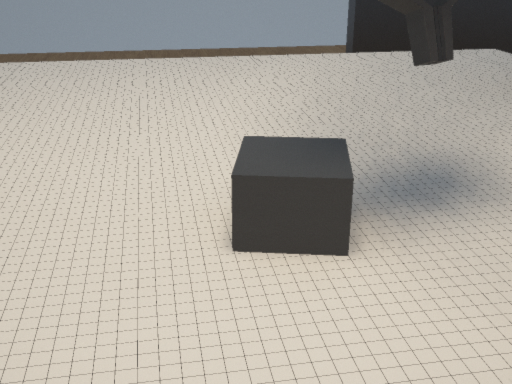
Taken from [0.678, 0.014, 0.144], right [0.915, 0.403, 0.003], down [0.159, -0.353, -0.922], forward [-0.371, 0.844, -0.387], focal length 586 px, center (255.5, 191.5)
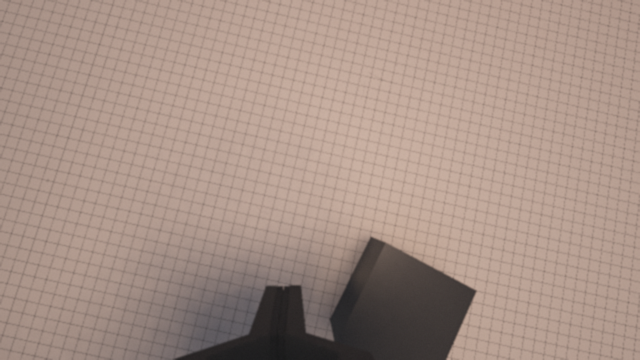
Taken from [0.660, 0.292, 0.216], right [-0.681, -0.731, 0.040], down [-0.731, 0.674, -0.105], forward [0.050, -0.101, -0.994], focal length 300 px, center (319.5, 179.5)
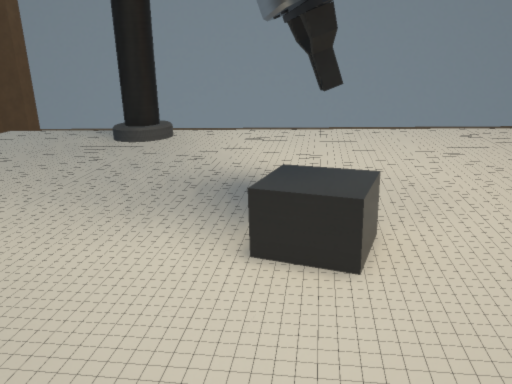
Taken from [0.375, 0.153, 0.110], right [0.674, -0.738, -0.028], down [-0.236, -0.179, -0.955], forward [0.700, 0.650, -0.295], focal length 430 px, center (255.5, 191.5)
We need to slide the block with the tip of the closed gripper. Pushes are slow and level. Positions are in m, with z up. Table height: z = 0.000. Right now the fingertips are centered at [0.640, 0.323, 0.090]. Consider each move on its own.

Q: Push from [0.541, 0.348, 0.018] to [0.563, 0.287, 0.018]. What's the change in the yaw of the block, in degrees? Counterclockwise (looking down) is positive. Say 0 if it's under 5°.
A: 34

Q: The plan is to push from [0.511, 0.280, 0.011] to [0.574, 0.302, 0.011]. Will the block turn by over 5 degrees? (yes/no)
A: yes

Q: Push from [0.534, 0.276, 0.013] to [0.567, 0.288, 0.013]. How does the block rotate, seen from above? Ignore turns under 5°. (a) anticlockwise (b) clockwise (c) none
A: c

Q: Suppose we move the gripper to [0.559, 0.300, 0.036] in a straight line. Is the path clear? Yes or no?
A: No

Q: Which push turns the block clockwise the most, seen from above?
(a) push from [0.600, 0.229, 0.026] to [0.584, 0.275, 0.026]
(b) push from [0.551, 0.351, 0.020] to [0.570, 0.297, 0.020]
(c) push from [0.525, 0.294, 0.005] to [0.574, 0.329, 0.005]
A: (c)

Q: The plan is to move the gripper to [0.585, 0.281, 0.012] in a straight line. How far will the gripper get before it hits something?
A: About 0.061 m
